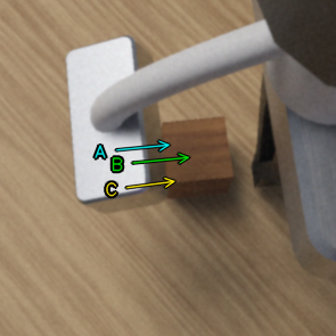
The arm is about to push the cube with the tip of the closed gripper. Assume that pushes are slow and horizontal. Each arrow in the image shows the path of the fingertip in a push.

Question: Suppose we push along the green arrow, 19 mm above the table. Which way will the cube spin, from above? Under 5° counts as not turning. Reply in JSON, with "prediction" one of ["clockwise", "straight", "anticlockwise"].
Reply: {"prediction": "straight"}
